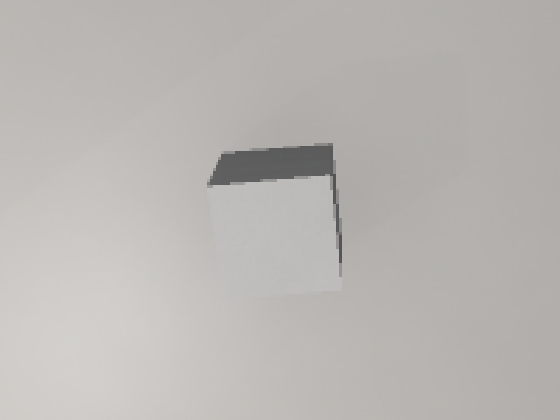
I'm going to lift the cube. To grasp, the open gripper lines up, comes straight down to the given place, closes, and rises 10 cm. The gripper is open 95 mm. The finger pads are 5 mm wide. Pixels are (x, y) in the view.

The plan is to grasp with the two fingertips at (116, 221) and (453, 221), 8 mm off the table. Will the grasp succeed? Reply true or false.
true
